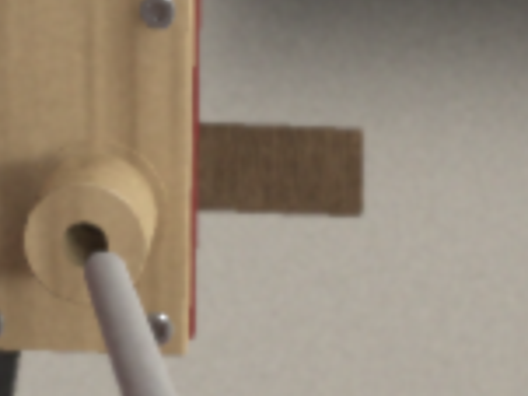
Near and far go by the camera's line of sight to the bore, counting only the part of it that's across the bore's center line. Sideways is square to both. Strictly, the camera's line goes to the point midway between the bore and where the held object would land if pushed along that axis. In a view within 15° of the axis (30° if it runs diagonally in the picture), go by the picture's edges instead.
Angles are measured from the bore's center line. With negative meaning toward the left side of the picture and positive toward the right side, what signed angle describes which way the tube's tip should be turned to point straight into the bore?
+10.8°

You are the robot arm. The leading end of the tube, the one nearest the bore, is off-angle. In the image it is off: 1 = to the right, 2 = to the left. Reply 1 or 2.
2

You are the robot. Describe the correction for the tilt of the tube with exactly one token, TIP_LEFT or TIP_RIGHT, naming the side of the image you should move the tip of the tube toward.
TIP_RIGHT

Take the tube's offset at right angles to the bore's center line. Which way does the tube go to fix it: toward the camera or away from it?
Away from the camera, 10.1 mm.

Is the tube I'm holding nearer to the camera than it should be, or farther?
It's nearer than it should be.

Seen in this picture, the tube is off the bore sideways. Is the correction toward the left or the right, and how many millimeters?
Toward the left, 4.3 mm

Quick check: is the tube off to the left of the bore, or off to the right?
It's off to the right.
